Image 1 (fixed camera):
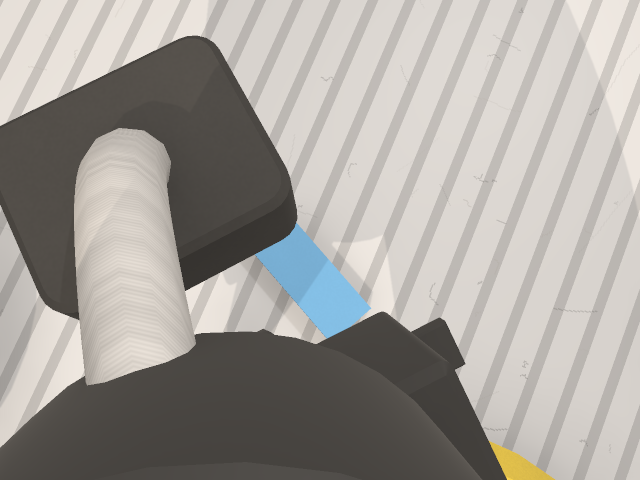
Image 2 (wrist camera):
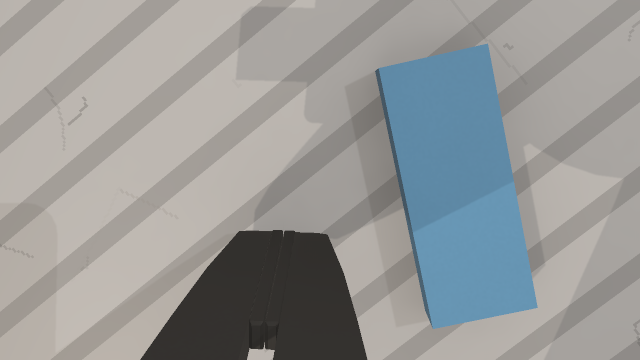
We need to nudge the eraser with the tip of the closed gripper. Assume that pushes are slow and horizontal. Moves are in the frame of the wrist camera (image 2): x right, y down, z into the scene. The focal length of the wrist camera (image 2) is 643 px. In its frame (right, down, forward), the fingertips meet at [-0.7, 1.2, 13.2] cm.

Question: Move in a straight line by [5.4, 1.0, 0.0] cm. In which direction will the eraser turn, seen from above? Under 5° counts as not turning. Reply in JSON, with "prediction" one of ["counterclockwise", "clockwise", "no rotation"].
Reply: {"prediction": "counterclockwise"}
